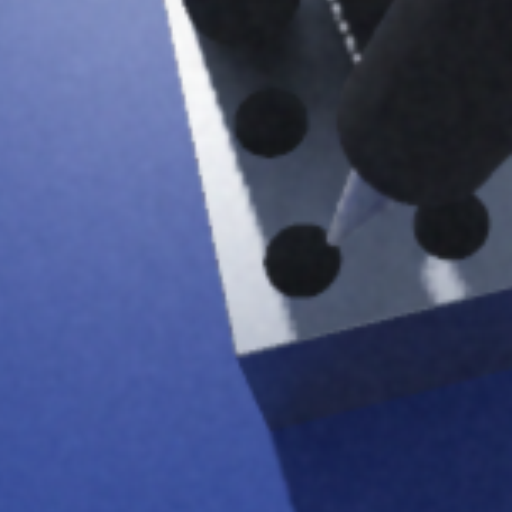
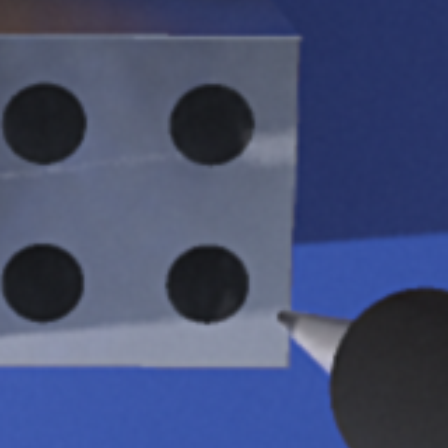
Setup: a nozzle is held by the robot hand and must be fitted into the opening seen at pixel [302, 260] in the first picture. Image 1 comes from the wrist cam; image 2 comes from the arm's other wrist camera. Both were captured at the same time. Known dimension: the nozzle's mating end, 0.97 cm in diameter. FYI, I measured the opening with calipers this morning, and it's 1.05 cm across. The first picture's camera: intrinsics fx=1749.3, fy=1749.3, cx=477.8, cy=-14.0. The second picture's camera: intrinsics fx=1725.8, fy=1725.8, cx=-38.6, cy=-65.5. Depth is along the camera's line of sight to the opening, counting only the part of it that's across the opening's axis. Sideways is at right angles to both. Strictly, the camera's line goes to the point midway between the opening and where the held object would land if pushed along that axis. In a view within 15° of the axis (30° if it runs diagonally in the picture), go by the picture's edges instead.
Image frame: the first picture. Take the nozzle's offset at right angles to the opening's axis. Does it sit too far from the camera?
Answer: No.
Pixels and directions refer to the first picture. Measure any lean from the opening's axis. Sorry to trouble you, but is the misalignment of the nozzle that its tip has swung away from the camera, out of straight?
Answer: Yes
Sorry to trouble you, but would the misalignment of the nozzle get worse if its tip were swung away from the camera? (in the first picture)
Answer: Yes
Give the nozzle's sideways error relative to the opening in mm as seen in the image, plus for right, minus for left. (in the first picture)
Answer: +4.6 mm
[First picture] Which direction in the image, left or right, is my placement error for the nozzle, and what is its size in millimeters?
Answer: Right, 4.6 mm
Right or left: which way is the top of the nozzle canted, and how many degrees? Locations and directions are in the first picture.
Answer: Right, 14 degrees
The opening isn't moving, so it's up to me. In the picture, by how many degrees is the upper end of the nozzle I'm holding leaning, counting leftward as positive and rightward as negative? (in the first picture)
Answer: -14°
